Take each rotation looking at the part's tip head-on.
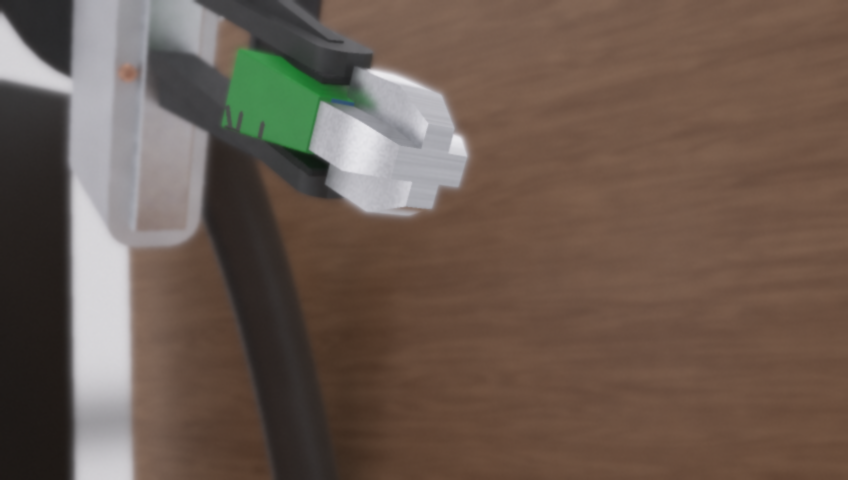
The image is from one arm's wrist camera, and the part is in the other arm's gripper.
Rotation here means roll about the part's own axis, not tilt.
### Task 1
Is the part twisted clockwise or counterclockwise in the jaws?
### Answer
clockwise

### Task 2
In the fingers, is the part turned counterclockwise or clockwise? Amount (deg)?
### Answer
7 degrees clockwise
